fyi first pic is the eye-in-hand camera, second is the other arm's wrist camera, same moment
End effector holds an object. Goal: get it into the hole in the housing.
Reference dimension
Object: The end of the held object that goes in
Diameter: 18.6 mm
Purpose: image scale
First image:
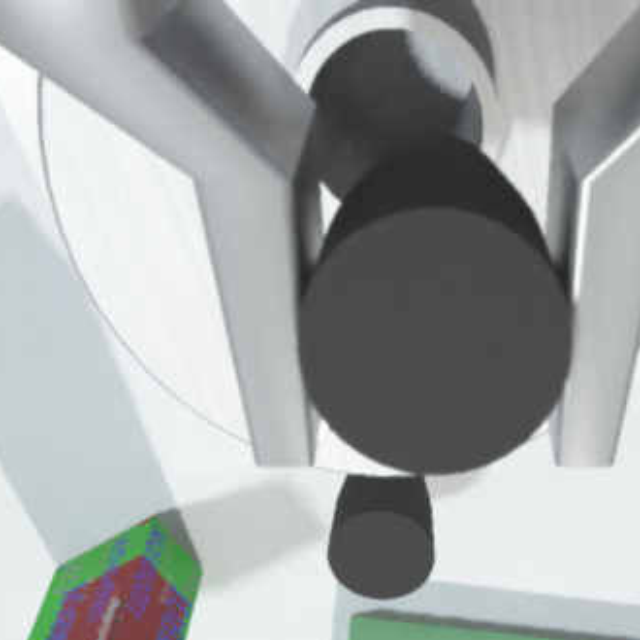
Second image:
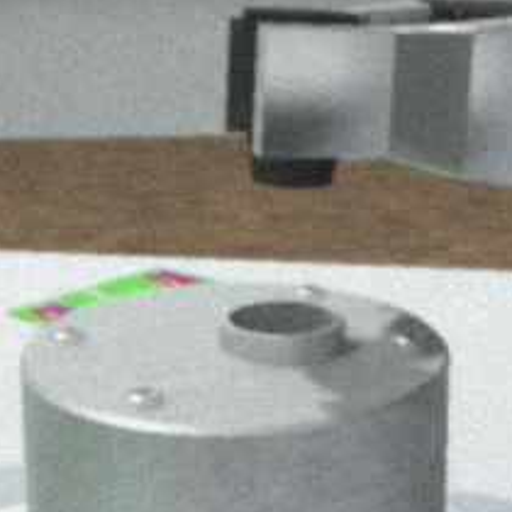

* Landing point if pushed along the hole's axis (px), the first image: (434, 125)
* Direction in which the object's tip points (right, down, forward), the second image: [-0.05, 0.98, 0.18]
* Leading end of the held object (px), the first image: (434, 217)
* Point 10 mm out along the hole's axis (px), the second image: (281, 264)
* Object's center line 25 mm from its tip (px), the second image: (299, 37)
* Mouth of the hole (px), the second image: (281, 317)
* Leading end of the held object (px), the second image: (292, 180)
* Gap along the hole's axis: 26.4 mm
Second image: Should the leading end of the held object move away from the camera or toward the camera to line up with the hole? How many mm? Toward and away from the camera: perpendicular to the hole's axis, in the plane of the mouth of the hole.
Away, 4.1 mm
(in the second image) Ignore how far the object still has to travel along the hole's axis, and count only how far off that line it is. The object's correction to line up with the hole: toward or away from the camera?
Away
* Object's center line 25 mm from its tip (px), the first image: (434, 328)
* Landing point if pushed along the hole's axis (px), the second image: (291, 324)
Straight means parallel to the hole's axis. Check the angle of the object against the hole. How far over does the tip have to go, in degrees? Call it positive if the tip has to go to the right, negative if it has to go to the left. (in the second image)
+3°
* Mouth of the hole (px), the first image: (393, 130)
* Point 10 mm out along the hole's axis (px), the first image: (390, 162)
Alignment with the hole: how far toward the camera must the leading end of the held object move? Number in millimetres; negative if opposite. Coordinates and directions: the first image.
-0.9
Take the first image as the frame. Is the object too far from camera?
No
